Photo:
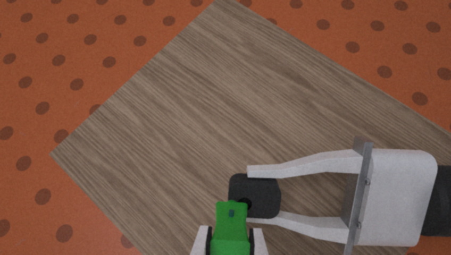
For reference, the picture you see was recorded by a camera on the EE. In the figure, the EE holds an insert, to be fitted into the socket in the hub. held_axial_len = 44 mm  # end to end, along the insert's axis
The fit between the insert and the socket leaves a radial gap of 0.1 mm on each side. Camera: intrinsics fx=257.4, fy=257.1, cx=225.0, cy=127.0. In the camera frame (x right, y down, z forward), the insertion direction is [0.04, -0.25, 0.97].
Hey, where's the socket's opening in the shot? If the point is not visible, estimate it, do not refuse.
x=244, y=204

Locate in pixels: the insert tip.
x=231, y=204

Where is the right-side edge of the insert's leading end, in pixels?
x=236, y=204

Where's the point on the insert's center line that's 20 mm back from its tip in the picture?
x=230, y=221

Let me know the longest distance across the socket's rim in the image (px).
15

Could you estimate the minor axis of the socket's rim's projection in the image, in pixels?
13

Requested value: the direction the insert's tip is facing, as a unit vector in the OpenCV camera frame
[0.04, -0.25, 0.97]

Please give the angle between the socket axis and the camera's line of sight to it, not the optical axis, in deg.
31

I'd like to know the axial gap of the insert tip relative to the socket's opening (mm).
0.2

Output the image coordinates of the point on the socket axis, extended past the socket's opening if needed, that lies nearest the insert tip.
x=244, y=204

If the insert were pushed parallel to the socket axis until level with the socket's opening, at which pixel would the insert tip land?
x=231, y=204
